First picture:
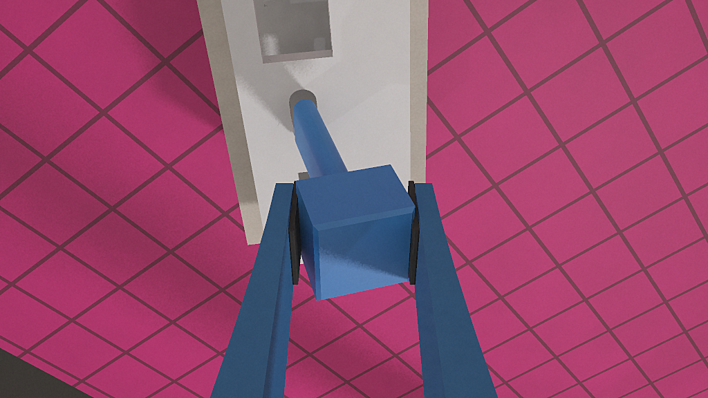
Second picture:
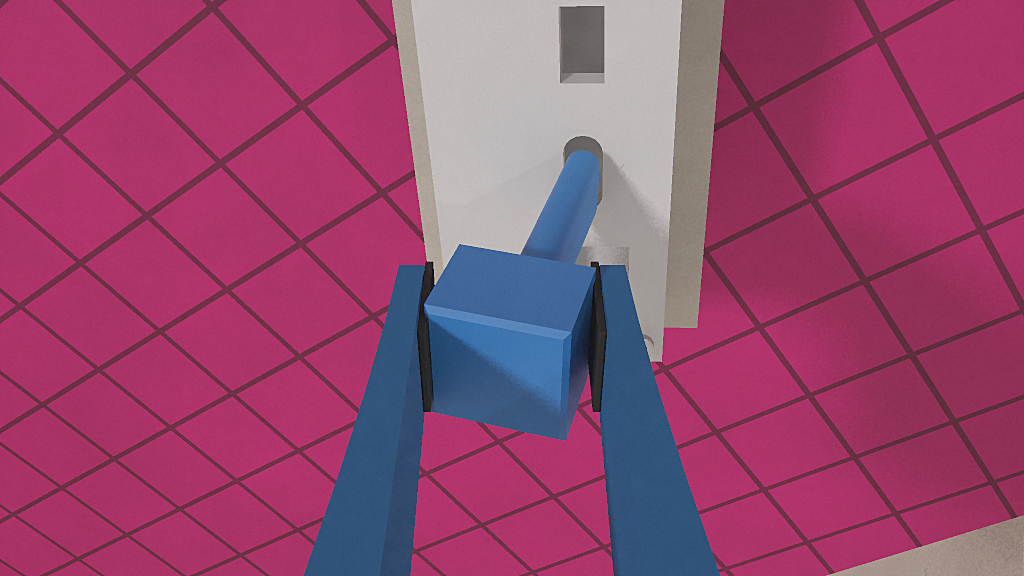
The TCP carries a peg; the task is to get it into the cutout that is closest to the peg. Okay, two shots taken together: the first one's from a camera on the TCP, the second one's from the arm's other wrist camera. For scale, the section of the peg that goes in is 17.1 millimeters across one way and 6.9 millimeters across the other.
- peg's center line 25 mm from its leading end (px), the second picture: (552,252)
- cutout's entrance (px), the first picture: (304,116)
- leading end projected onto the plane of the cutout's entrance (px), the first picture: (304,116)
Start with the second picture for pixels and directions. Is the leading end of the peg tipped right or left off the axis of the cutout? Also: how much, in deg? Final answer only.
11 deg right
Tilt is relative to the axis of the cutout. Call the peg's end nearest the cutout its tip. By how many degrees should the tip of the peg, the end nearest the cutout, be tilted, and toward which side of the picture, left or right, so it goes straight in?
11° to the left
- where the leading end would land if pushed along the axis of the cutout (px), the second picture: (583,174)
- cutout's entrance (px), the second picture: (583,174)
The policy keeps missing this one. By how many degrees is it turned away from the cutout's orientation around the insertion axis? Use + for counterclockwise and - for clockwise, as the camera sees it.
-3°
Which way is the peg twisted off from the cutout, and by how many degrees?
Clockwise, 3°
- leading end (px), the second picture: (582,186)
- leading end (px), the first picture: (305,124)
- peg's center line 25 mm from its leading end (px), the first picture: (326,170)
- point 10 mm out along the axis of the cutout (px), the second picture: (580,199)
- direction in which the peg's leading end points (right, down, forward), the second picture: [0.28, -0.59, 0.76]
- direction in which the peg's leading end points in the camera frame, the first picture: [-0.28, -0.59, 0.75]
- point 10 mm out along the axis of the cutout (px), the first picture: (306,133)
